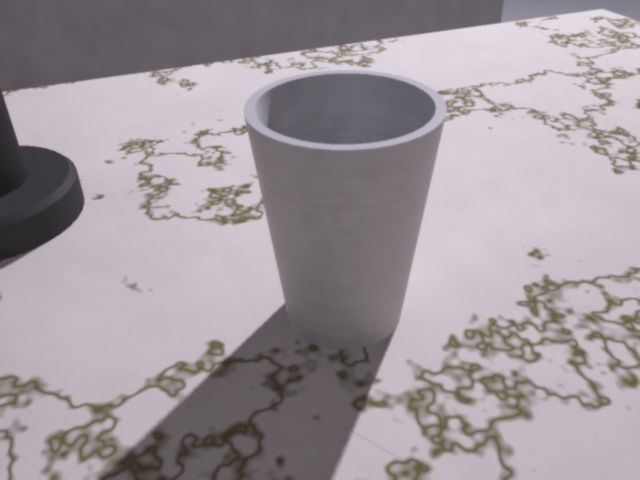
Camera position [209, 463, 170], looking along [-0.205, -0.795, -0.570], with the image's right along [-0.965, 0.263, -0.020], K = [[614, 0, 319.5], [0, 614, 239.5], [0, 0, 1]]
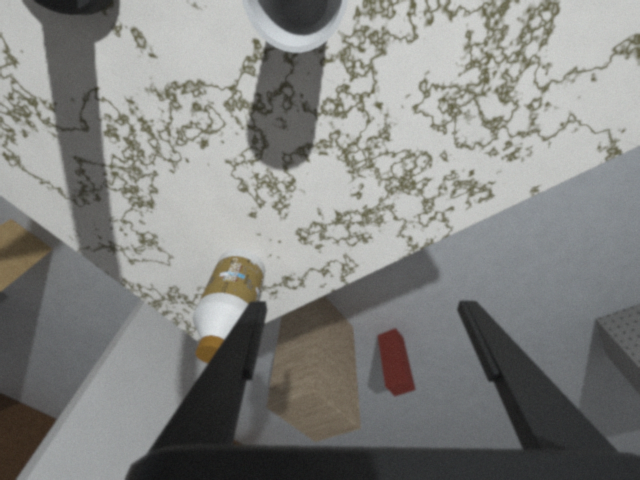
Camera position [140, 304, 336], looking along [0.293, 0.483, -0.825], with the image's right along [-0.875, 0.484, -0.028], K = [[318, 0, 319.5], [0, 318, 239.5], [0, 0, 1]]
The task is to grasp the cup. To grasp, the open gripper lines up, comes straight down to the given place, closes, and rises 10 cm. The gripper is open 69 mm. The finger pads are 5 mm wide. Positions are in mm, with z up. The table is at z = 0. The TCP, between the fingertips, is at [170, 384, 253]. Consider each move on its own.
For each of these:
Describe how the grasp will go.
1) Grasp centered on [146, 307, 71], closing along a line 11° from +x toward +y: It slips out as the fingers close.
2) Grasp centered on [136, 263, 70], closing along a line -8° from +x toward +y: A finger hits the cup on the way in.
